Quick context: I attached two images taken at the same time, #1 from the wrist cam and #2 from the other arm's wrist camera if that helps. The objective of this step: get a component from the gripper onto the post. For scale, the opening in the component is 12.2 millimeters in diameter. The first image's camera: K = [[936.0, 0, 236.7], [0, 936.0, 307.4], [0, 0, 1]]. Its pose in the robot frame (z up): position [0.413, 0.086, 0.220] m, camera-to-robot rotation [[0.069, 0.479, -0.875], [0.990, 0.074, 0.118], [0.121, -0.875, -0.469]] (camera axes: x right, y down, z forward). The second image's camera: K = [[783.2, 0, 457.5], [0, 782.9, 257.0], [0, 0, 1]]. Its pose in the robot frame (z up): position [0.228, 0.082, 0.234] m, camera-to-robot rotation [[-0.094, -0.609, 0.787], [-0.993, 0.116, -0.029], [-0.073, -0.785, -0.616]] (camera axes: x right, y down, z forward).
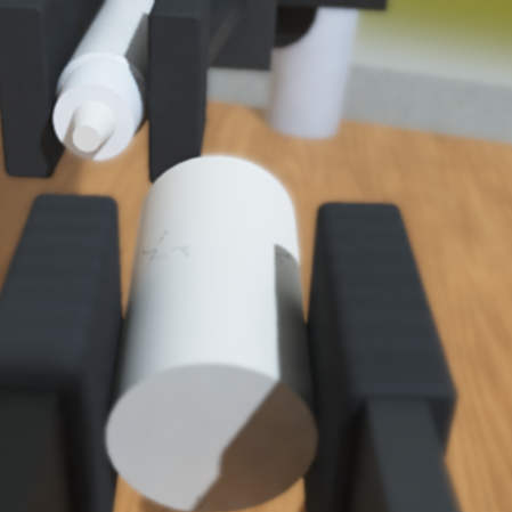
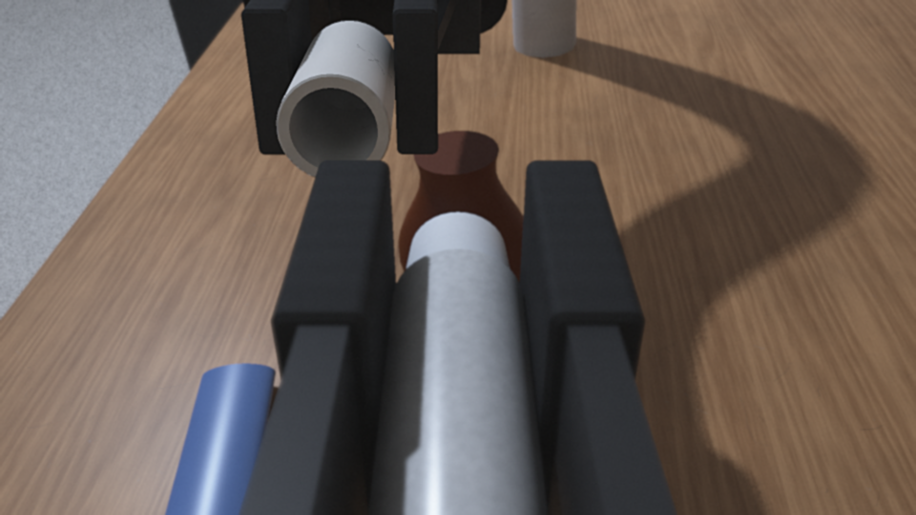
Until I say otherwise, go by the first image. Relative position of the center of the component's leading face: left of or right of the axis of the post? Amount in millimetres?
16 mm right

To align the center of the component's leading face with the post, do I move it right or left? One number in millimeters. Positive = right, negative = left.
-16

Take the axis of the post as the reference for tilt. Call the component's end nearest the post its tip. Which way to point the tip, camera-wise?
Away from the camera.

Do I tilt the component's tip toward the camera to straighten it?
No.

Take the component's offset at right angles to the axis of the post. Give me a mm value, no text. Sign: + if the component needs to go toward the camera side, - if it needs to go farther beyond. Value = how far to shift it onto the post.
-5

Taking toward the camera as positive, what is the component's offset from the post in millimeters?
5 mm

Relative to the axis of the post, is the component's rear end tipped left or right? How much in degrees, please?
3 degrees right

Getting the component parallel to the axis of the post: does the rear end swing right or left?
left
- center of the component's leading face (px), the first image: (217, 224)
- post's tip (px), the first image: (86, 138)
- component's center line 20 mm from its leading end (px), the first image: (214, 348)
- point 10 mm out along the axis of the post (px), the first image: (72, 170)
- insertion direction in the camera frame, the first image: [0.03, -0.52, 0.85]
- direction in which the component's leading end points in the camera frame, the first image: [0.00, -0.60, 0.80]
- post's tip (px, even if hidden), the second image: (458, 225)
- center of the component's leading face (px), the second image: (333, 130)
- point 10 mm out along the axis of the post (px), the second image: (458, 183)
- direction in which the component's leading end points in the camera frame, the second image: [0.04, 0.49, -0.87]
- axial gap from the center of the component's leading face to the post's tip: 23 mm
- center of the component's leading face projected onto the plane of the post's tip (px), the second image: (307, 219)
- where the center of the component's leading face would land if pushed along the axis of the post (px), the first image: (226, 139)
